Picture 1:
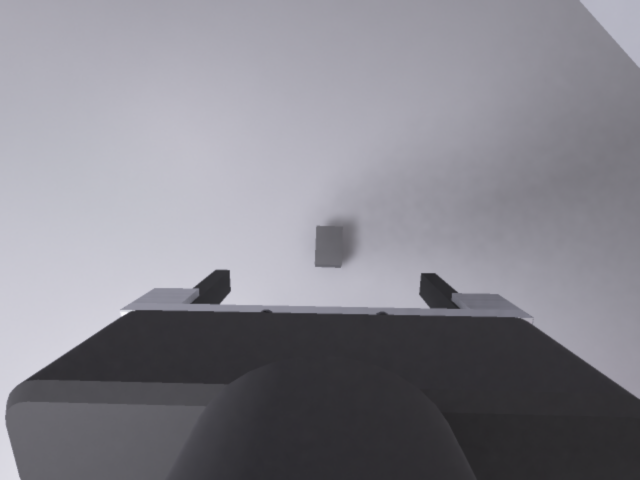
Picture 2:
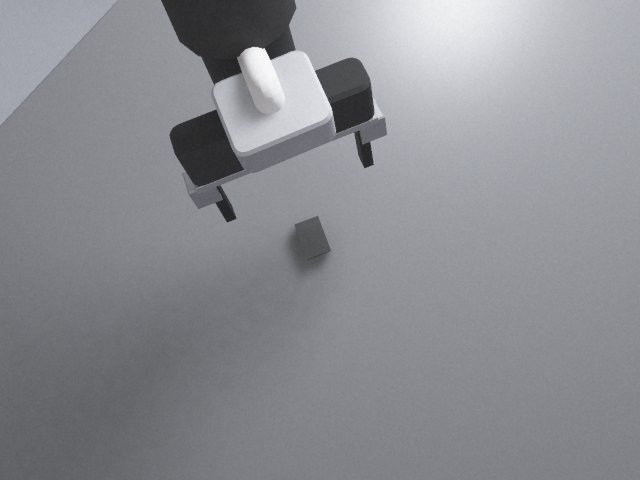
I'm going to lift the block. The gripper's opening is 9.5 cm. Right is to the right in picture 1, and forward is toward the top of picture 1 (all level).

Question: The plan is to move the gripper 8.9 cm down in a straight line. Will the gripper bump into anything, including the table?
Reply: Yes
